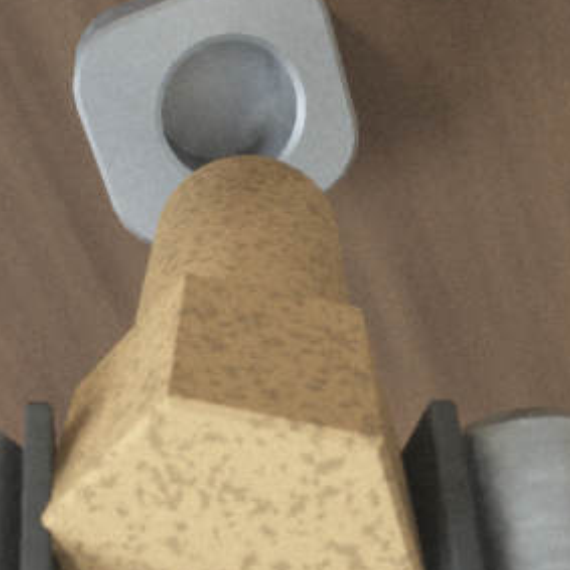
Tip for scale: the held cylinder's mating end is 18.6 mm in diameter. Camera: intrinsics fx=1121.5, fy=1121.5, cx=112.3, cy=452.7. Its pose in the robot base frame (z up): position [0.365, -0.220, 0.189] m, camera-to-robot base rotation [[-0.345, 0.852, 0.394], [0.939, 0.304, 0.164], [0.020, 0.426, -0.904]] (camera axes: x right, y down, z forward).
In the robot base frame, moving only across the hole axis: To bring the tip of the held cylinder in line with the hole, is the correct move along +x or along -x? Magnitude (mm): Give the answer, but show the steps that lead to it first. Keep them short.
Move right ≈ 3.7 mm, along [-0.34, 0.94, 0.00]
Move down in the image ≈ -5.4 mm, along [0.94, 0.34, 0.00]
x: 3.7 × -0.34 + -5.4 × 0.94 = -6.3 mm
Answer: -x, 6.3 mm
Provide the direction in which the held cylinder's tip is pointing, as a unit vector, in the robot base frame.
[-0.16, 0.09, -0.98]
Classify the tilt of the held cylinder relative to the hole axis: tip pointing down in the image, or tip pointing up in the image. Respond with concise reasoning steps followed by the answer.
Tip at [246, 237]
50 mm back along its center line: [235, 513]
If it were straight, that would be at [346, 436]
The difference has a component of 82.2 px down in the image
At about 13.85 px/mm, that's 82.2 / 13.85 = 5.9 mm
Its tail end leans asin(5.9 / 50) = 7° that way, so its tip points up in the image
Answer: up
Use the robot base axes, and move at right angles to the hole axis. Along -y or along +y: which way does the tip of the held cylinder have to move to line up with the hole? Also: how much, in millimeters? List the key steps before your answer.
Move right ≈ 3.7 mm, along [-0.34, 0.94, 0.00]
Move down in the image ≈ -5.4 mm, along [0.94, 0.34, 0.00]
y: 3.7 × 0.94 + -5.4 × 0.34 = 1.6 mm
Answer: +y, 1.6 mm
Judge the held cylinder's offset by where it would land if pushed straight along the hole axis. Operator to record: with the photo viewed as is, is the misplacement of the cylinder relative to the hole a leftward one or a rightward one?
Leftward
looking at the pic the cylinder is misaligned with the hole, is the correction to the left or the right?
to the right
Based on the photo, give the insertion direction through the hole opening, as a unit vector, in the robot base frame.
[0.00, 0.00, -1.00]
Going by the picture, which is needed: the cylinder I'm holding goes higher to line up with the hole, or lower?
higher
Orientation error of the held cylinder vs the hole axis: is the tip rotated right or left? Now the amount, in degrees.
right, 8°
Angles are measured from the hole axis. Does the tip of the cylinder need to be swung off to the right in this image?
No.
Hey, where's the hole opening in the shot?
[230, 113]
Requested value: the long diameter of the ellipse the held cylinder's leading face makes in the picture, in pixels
141 px
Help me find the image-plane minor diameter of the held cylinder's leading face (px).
132 px
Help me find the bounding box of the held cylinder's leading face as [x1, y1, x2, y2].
[176, 169, 316, 301]
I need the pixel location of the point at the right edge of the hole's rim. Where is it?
[298, 113]
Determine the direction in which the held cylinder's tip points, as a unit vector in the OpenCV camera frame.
[0.11, -0.53, 0.84]
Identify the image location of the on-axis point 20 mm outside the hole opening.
[248, 137]
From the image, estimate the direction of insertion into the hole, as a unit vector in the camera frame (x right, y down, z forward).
[-0.02, -0.43, 0.90]
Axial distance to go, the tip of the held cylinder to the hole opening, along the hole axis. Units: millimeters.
Hard to tell from nearly end-on: about 37 to 54 mm. A side view would help.
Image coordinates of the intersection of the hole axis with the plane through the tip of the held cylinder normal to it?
[284, 185]
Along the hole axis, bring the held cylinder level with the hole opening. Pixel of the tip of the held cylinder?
[202, 152]
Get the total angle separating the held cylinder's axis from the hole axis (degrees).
10°
